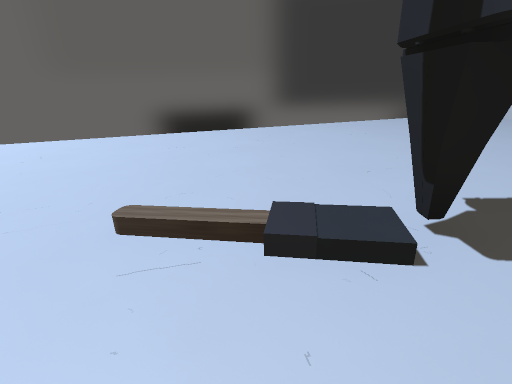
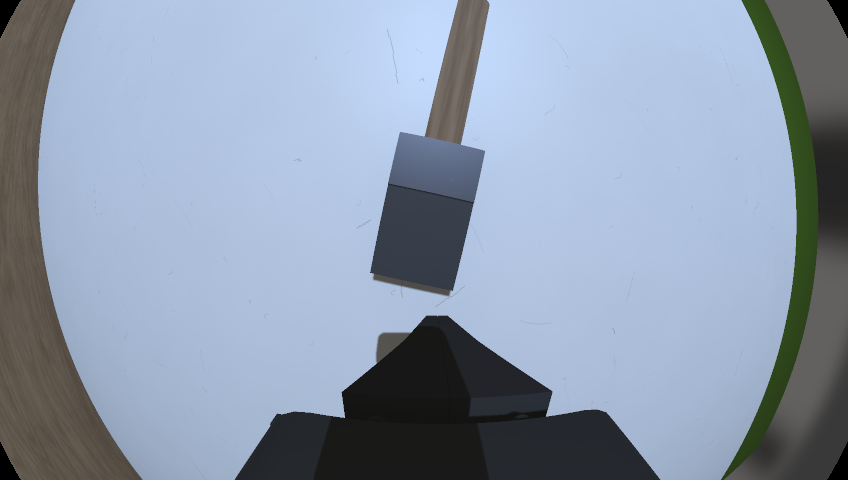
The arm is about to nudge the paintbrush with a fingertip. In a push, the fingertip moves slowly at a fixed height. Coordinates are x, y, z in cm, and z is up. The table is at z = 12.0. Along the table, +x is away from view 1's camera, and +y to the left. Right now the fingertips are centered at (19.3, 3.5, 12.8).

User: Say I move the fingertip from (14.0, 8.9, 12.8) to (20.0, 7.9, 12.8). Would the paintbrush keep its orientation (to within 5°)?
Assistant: No
